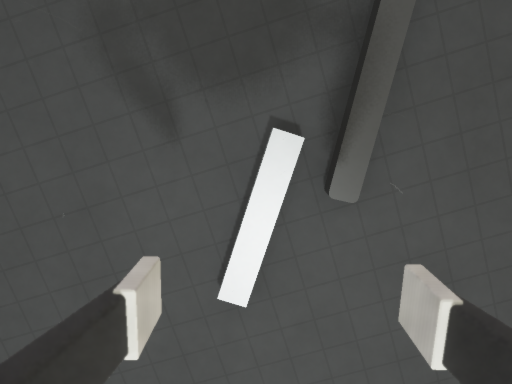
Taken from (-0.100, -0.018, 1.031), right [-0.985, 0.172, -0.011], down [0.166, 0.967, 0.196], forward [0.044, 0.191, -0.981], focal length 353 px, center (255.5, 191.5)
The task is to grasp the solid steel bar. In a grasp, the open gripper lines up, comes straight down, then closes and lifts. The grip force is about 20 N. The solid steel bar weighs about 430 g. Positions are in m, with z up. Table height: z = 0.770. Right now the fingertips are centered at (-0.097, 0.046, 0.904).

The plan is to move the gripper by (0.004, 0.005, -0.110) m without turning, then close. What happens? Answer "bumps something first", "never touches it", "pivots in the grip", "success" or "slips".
never touches it

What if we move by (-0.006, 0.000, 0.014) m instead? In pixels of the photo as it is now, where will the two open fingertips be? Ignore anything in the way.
(165, 302) and (433, 310)

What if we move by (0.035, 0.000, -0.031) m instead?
(108, 267) and (302, 273)

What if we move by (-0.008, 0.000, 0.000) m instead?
(180, 282) and (421, 290)

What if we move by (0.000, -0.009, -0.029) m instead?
(174, 240) and (374, 246)
